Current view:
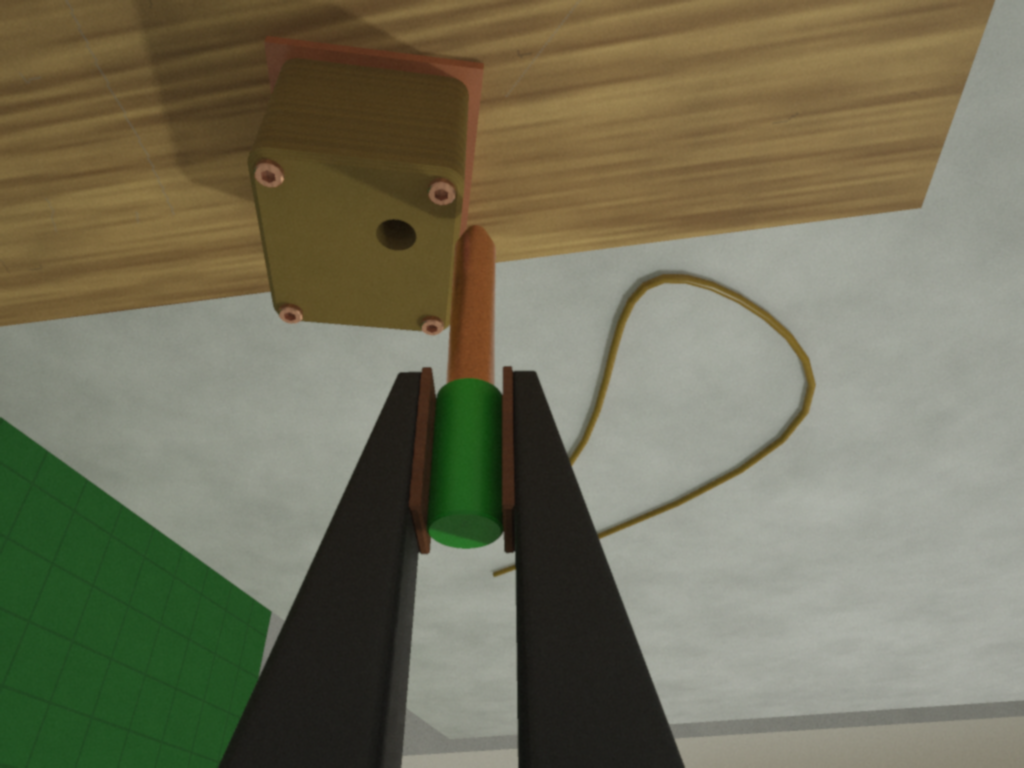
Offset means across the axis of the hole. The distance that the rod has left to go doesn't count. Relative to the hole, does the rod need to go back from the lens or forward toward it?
Back from the lens, 8.6 mm.

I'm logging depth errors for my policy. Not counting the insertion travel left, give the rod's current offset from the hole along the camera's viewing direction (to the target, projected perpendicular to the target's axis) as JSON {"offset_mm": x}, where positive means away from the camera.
{"offset_mm": -8.6}

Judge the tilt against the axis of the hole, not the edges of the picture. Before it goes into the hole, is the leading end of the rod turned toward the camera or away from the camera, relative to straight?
away

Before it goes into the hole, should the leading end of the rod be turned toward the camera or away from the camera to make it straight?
toward

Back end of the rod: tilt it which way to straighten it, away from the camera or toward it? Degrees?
Away from the camera, 2°

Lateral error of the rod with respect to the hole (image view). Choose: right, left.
Right
